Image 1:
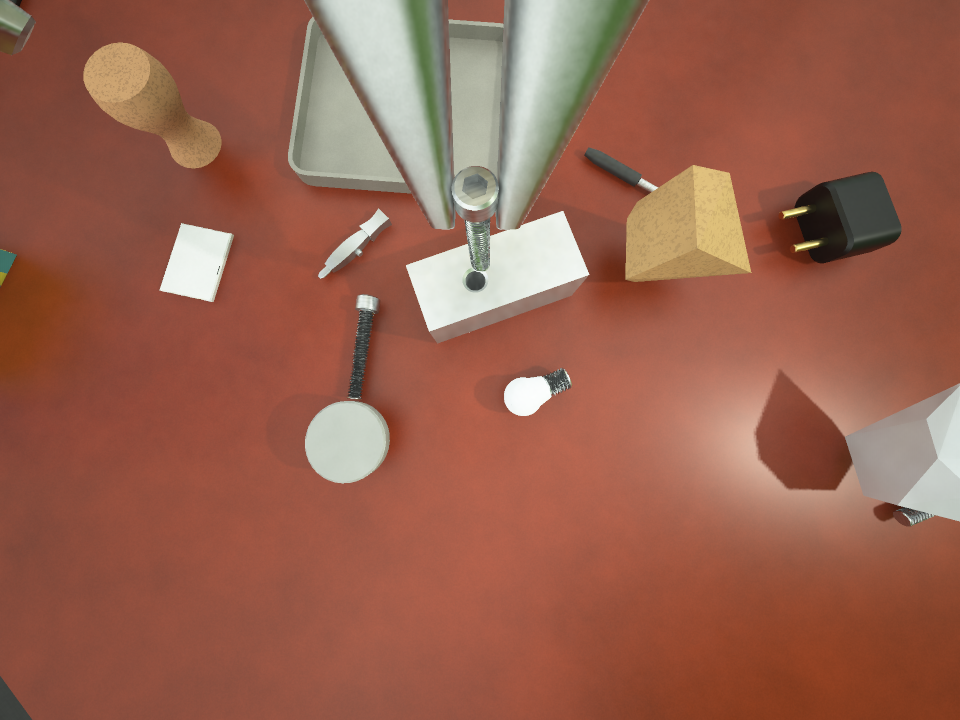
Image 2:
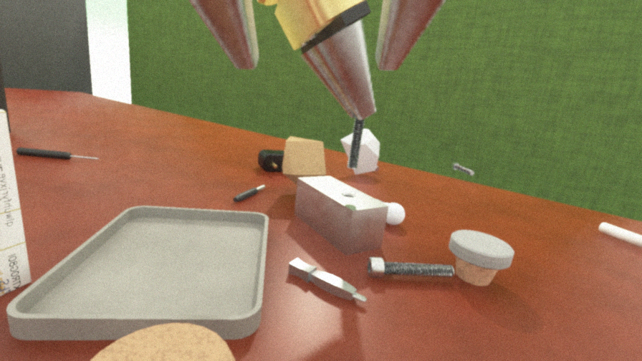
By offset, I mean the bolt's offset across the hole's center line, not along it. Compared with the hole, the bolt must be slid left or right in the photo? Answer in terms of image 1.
Left

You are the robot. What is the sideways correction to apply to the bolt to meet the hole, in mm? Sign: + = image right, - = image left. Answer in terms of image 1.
-2.3 mm

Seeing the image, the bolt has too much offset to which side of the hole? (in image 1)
The right

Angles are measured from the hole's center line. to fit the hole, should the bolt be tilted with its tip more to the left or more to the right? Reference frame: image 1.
left

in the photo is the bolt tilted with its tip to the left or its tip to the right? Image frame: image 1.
right

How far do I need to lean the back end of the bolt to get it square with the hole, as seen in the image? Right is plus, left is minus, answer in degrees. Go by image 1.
2°
